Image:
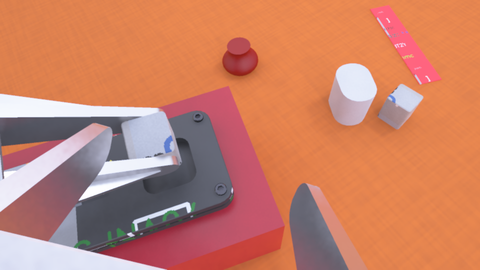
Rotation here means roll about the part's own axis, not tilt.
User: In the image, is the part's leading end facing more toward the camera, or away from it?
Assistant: Away
